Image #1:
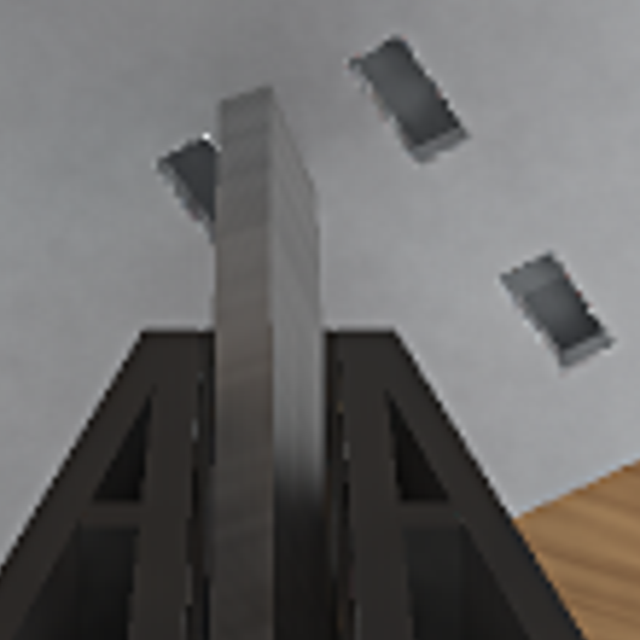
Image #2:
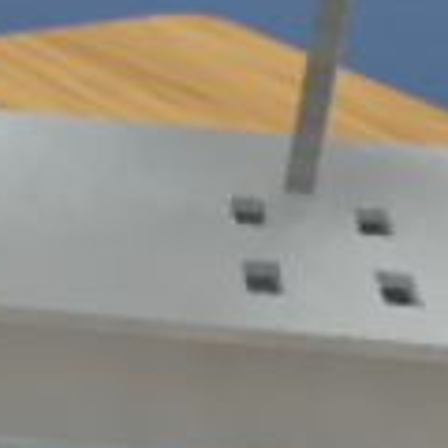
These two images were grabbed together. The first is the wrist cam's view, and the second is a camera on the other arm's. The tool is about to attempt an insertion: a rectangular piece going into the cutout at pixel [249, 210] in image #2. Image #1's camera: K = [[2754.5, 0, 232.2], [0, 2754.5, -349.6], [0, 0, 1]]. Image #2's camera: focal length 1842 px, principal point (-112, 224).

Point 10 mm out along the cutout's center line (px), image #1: (213, 288)
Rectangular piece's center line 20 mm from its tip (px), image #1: (269, 317)
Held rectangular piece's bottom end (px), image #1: (268, 146)
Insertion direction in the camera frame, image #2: [-0.05, 0.92, 0.38]
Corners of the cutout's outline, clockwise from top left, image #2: (230, 194), (262, 197), (269, 225), (235, 222)
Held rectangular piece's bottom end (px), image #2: (300, 183)
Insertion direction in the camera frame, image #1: [0.02, -0.41, 0.91]
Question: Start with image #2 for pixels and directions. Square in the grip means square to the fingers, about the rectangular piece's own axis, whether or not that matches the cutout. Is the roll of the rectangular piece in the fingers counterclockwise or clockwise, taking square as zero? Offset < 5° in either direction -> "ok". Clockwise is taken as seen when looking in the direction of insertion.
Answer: Counterclockwise
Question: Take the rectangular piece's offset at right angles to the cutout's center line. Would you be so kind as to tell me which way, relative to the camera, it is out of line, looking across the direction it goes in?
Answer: Away from the camera
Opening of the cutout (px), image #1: (217, 199)
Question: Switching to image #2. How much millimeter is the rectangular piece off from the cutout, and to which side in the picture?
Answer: 5.9 mm to the right
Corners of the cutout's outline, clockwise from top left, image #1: (154, 164), (206, 137), (278, 235), (227, 260)
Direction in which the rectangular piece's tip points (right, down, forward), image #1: [0.01, -0.36, 0.93]
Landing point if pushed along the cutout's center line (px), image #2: (297, 204)
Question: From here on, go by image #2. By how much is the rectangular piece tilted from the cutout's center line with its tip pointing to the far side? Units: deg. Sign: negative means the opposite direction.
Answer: -3
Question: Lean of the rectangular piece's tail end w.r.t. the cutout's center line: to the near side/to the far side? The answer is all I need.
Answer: Far side
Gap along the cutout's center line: 2.8 mm
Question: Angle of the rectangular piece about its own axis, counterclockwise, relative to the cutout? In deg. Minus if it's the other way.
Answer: -11
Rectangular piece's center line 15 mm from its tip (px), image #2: (320, 71)
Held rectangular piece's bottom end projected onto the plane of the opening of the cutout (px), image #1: (268, 123)
